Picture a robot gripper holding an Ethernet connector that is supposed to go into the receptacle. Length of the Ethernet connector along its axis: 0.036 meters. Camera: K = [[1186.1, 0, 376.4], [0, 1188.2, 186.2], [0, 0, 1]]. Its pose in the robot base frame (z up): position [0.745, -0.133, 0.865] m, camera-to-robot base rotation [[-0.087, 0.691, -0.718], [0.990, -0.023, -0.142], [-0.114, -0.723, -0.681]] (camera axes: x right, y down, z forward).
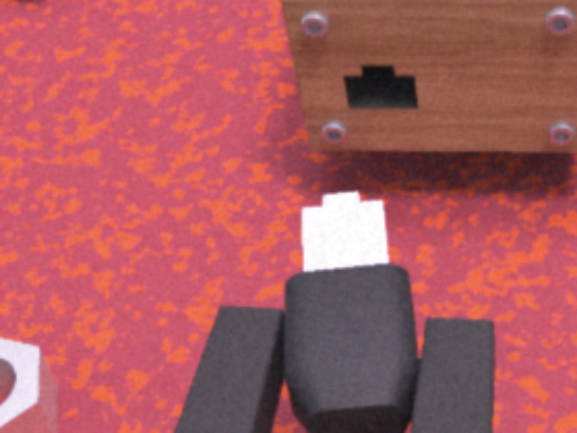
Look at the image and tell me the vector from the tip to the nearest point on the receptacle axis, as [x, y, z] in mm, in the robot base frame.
[0.0, 0.2, -4.6]
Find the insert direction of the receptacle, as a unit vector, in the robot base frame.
[-1.00, 0.05, 0.00]
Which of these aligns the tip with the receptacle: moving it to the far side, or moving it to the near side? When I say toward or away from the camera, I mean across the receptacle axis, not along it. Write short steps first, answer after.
Tip at (344, 219), receptacle at (381, 92)
Gap along the axis ≈ 35.0 mm
Pushed straight in, it lands at (377, 70)
Its miss has a component of 20.0 px to the near side
Scale that way ≈ 4.57 px/mm
Offset = 20.0 / 4.57 = 4.4 mm
=> far side
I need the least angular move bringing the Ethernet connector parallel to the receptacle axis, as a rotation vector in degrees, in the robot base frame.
[0, -1, -11]
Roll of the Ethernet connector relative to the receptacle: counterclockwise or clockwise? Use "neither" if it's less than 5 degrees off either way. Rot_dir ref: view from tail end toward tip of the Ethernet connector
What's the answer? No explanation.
neither
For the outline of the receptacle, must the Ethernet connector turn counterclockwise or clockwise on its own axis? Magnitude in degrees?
2 degrees counterclockwise
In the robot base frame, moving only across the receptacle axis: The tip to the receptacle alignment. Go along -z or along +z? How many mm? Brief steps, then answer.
Move right ≈ 1.4 mm, along [0.05, 0.96, -0.28]
Move to the far side ≈ 4.4 mm, along [-0.01, -0.28, -0.96]
z: 1.4 × -0.28 + 4.4 × -0.96 = -4.6 mm
=> 4.6 mm -z
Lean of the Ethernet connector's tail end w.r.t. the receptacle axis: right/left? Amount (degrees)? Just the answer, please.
11 degrees right
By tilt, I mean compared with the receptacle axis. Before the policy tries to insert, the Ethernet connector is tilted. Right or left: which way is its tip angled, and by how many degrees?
Left, 11 degrees
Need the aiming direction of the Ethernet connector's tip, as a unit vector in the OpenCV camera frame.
[-0.06, -0.70, 0.71]
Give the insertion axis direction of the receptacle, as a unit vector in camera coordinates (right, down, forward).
[0.14, -0.69, 0.71]
